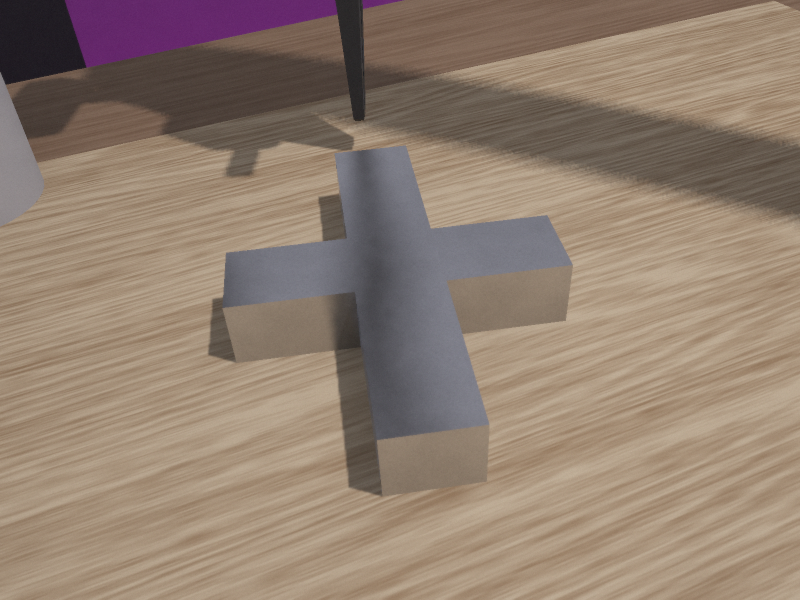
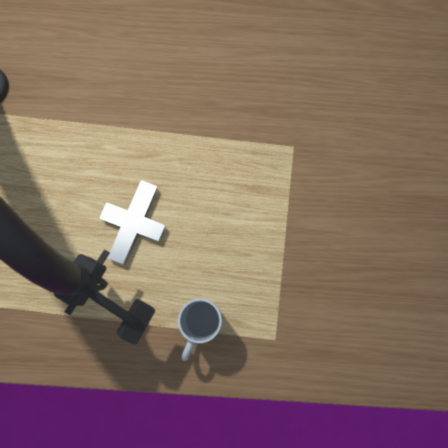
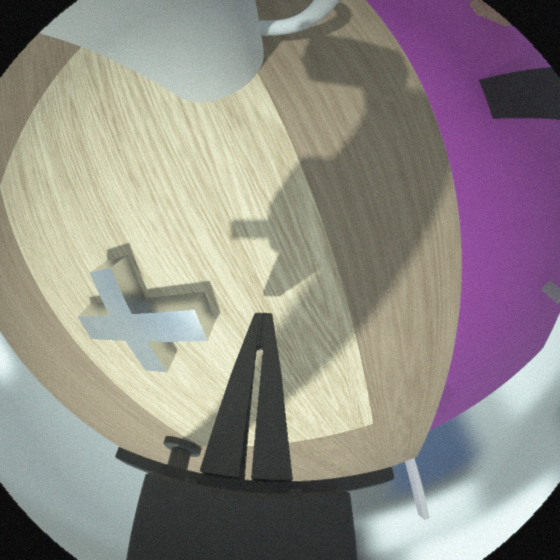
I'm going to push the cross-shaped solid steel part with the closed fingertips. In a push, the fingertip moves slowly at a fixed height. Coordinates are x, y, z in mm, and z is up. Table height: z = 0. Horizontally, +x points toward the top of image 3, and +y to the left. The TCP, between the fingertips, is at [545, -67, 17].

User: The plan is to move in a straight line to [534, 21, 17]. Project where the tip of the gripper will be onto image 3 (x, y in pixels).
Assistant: [159, 321]

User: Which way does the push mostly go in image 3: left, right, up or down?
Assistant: left

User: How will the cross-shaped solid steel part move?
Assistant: It slides along with almost no turn.

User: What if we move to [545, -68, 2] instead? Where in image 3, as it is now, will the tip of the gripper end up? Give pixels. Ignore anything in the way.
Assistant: [265, 302]
